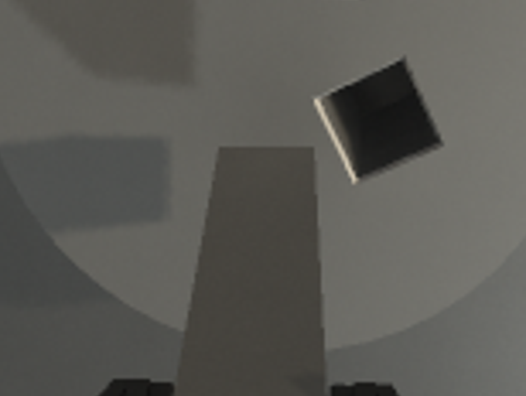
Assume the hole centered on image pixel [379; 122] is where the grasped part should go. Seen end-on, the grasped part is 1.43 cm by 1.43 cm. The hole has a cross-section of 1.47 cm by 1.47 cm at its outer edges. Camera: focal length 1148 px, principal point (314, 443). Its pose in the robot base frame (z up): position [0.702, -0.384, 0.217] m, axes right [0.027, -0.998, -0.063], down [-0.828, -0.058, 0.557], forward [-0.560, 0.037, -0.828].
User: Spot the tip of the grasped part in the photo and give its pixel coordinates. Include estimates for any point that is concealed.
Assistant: (267, 191)

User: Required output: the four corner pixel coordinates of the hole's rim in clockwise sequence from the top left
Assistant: (318, 100), (402, 60), (439, 144), (356, 180)

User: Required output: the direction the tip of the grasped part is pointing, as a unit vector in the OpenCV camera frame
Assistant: [-0.02, -0.52, 0.85]

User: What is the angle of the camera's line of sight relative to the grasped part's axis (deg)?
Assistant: 19

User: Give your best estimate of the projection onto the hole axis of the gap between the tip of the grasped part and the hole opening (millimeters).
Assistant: 15

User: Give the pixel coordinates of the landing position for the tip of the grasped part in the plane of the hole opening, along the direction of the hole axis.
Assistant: (276, 157)

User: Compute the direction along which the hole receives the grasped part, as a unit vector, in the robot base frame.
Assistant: [0.00, 0.00, -1.00]

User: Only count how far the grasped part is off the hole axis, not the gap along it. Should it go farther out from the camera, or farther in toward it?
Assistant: Farther in toward the camera, 9 mm.

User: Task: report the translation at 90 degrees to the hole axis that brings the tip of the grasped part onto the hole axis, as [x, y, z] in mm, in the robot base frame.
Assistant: [6.6, -16.5, 0.0]

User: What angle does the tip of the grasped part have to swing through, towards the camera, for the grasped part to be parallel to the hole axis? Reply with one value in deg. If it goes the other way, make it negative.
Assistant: 3

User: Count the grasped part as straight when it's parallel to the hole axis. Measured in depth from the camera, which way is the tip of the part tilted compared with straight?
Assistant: Away from the camera

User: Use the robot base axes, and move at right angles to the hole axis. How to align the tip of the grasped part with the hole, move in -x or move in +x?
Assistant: +x

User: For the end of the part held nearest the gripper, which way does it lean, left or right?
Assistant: right

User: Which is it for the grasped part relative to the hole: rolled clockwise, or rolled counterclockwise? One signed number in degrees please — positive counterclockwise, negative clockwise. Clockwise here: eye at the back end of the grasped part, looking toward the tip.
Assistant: -26

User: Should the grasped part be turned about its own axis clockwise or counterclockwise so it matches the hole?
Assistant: counterclockwise

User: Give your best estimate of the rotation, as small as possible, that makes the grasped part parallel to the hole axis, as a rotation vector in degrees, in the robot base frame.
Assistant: [-4, -3, 0]
